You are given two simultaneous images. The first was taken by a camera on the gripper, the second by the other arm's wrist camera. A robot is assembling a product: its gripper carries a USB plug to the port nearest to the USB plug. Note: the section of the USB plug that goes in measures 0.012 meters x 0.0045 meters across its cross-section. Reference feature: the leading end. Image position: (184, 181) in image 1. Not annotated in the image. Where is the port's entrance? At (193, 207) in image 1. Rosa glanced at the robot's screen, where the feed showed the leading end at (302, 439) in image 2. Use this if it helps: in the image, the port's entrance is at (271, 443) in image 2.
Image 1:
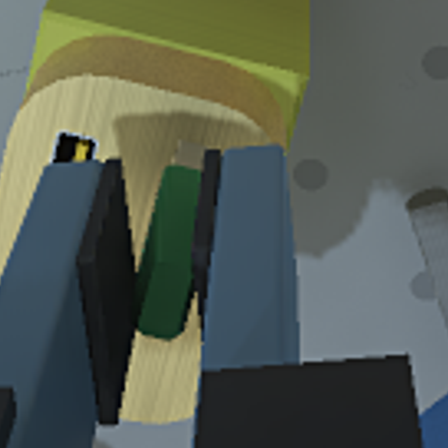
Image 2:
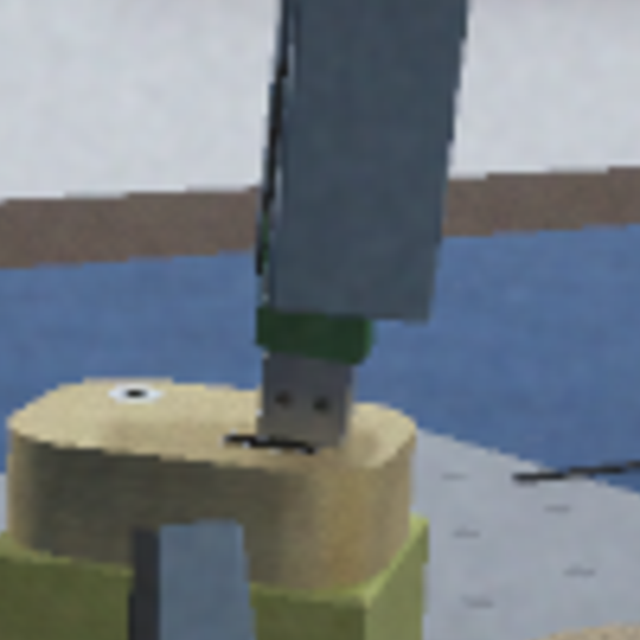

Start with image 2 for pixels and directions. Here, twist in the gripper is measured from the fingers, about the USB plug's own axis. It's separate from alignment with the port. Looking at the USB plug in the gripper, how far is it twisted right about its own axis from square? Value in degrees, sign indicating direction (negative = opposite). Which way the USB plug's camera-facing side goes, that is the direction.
-20
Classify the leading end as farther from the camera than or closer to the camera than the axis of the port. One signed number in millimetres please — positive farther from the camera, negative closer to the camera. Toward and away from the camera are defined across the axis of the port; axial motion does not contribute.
+1
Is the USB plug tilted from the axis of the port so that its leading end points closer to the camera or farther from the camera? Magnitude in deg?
1° farther
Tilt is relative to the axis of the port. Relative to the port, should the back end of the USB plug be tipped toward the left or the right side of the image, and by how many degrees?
Toward the left side, 3 degrees
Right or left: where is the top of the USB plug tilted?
right
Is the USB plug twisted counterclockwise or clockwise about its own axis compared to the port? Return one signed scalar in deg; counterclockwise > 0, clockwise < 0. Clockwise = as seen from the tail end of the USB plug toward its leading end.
-1
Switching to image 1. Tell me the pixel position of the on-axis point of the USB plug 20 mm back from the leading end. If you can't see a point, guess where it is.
(174, 243)
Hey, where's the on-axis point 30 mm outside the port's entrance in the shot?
(175, 321)
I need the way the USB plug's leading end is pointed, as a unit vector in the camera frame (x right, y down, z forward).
[0.00, -0.30, 0.95]
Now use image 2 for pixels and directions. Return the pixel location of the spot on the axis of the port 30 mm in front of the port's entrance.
(280, 219)
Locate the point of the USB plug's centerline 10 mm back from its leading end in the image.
(310, 366)
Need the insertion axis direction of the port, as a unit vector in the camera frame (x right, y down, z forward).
[-0.03, 0.97, 0.24]
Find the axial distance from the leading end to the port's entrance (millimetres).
1
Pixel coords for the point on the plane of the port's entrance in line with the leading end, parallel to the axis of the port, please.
(302, 443)
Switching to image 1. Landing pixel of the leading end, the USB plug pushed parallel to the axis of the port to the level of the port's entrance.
(184, 180)
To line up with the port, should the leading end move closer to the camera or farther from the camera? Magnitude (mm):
4 mm farther
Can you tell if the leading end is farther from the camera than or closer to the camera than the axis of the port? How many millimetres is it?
4 mm closer
